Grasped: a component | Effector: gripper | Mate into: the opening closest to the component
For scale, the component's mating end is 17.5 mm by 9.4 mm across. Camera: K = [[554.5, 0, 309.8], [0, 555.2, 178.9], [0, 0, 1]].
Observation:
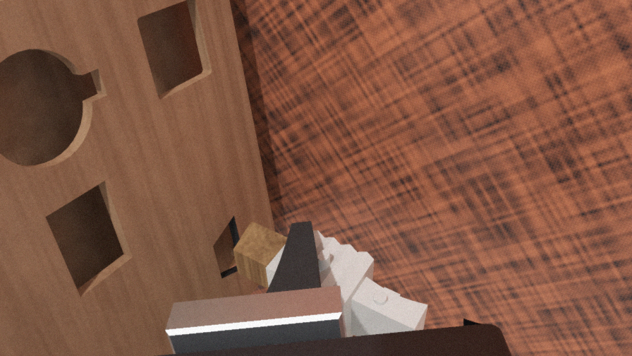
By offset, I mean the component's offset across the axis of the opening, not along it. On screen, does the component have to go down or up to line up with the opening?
Down
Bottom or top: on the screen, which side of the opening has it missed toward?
top
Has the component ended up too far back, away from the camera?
No
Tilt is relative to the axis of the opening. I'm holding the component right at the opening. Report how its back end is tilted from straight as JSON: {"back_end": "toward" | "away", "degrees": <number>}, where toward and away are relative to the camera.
{"back_end": "away", "degrees": 8}
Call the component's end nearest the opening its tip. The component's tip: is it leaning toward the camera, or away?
toward
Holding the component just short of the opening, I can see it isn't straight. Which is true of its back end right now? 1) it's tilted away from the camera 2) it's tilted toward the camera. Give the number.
1
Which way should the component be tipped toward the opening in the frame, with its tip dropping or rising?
dropping
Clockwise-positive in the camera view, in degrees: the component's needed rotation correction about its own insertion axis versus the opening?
9°
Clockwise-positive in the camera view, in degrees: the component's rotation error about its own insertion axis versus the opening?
-9°
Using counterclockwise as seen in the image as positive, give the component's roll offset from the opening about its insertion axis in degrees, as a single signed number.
9
